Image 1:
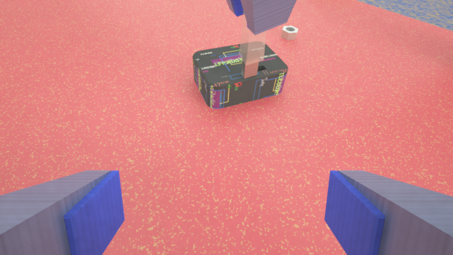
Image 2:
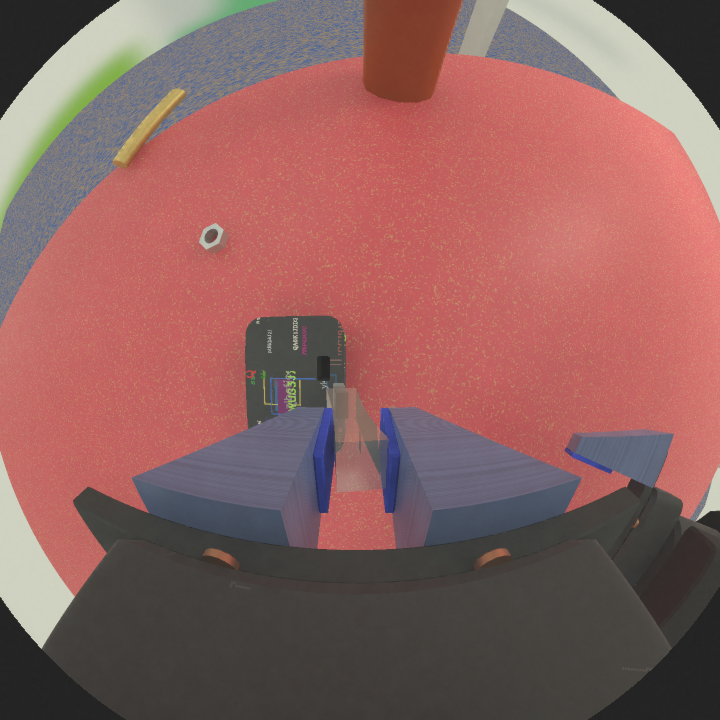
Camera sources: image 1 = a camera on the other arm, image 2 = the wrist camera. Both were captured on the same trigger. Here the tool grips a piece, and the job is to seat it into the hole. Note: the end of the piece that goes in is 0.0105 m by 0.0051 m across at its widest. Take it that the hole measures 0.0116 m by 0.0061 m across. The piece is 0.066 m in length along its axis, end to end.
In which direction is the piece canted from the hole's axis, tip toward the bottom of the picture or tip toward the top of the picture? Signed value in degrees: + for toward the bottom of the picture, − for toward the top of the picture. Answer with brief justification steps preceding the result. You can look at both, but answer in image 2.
Tip at (338, 394)
50 mm back along its center line: (352, 438)
If it were straight, that would be at (325, 420)
The difference has a component of 18.7 px toward the bottom of the picture
At about 3.46 px/mm, that's 18.7 / 3.46 = 5.4 mm
Its back end leans asin(5.4 / 50) = 6° that way, so its tip points toward the top of the picture
Final answer: -6

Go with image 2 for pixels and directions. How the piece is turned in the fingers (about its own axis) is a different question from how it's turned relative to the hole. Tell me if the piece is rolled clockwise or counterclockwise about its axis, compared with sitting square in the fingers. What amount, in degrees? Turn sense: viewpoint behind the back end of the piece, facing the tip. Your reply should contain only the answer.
0 degrees

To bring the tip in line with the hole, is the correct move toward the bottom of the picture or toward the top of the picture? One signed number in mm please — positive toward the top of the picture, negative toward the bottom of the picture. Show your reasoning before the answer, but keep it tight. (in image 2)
Tip at (338, 394), hole at (323, 368)
Gap along the axis ≈ 1.9 mm
Pushed straight in, it lands at (338, 393)
Its miss has a component of 24.7 px toward the bottom of the picture
Scale that way ≈ 2.15 px/mm
Offset = 24.7 / 2.15 = 11.5 mm
Final answer: 11.5

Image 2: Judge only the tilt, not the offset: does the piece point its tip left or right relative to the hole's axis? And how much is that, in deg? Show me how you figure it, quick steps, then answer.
Tip at (338, 394)
50 mm back along its center line: (352, 438)
If it were straight, that would be at (325, 420)
The difference has a component of 26.4 px right
At about 3.63 px/mm, that's 26.4 / 3.63 = 7.3 mm
Its back end leans asin(7.3 / 50) = 8° that way, so its tip points left
Final answer: left, 8 degrees

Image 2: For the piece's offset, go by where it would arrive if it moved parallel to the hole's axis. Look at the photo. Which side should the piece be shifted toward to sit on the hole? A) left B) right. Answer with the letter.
A

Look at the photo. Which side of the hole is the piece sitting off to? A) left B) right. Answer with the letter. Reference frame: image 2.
B
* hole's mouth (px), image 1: (258, 68)
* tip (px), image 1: (249, 74)
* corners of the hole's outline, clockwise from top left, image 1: (249, 67), (263, 65), (266, 69), (253, 72)
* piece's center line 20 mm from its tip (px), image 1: (251, 52)
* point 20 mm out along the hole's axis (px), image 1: (262, 44)
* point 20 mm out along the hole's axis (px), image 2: (317, 371)
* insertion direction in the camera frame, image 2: [0.00, -0.01, 1.00]
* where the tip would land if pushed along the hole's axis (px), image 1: (248, 76)

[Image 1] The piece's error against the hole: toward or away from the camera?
Toward

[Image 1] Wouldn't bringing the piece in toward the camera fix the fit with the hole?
No
